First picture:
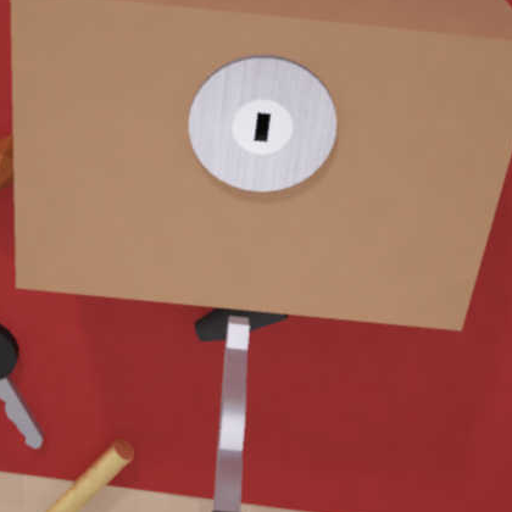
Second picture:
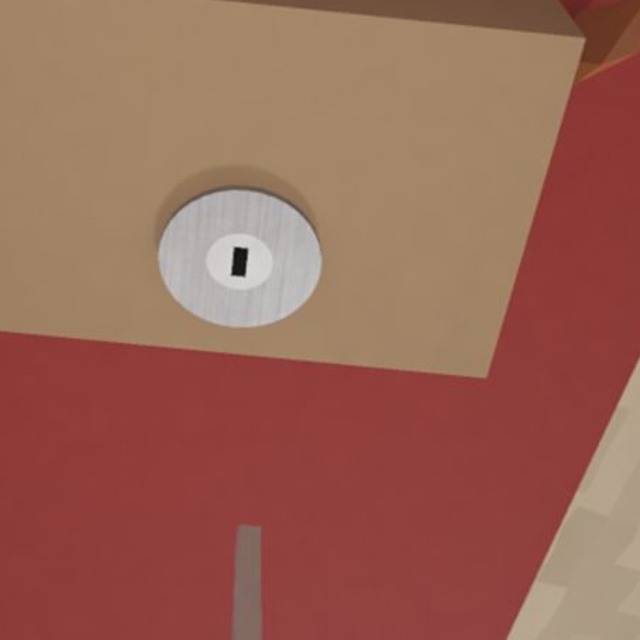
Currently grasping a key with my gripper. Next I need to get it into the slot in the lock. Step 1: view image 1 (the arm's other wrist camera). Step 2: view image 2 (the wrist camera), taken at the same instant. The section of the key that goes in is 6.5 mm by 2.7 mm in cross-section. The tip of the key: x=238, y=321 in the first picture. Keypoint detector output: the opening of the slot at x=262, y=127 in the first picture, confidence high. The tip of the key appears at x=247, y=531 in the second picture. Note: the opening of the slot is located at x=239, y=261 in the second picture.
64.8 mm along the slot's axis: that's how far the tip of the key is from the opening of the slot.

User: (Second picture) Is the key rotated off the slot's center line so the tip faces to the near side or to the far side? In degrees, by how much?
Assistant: 11° to the far side
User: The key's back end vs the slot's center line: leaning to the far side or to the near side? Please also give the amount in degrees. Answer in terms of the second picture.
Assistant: 11° to the near side
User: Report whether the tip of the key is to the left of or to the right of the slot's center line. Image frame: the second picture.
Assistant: right
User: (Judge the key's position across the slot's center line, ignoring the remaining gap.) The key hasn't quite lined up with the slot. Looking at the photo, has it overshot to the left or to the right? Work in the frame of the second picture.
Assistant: It has overshot to the right.
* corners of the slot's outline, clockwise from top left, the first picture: x=257, y=111, x=271, y=113, x=267, y=142, x=253, y=141
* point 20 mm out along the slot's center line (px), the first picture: x=263, y=173
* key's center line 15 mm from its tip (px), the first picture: x=232, y=411
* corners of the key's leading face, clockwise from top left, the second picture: x=238, y=524, x=258, y=526, x=257, y=538, x=236, y=536
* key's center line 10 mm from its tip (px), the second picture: x=246, y=583
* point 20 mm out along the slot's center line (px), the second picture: x=234, y=325
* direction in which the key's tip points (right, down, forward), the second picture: [0.01, -0.38, 0.92]
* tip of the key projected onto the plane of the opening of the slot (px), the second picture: x=261, y=264
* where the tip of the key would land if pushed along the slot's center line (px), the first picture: x=242, y=124
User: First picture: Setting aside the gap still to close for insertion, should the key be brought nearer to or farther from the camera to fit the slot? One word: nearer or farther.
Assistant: farther
